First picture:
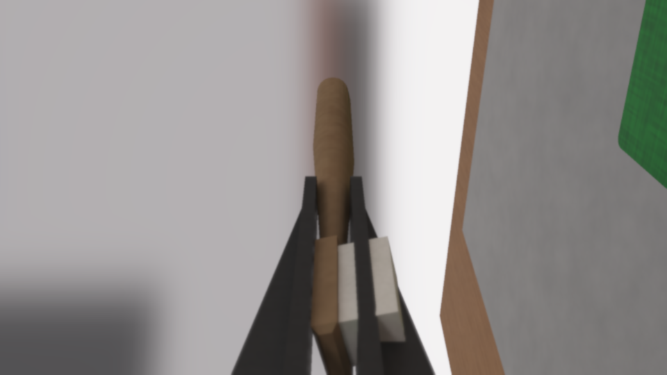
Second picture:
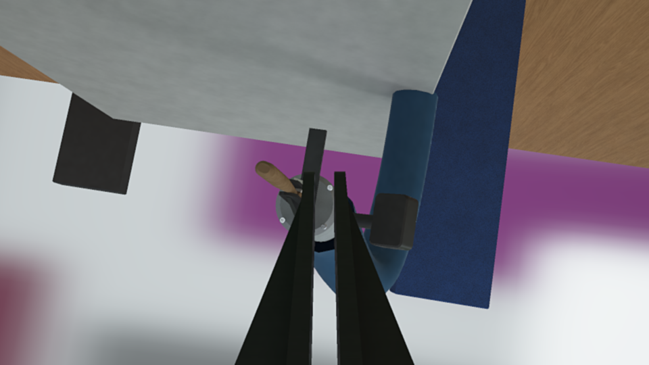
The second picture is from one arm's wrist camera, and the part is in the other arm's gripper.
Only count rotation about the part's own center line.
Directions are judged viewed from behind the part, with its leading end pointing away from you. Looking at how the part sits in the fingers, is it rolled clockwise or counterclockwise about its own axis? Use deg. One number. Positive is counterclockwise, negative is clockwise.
13
